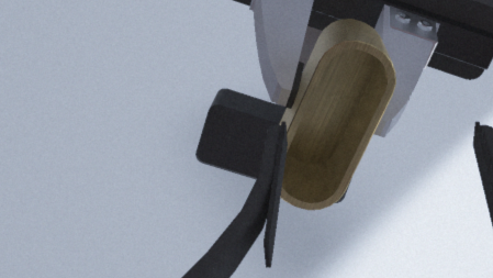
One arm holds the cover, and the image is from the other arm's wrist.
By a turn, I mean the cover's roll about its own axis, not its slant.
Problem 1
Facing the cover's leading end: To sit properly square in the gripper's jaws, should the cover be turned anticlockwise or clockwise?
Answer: Anticlockwise
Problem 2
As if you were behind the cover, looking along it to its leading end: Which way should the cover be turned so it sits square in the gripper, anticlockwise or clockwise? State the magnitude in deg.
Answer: Clockwise, 6°
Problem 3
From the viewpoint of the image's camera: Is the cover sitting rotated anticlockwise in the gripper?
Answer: No
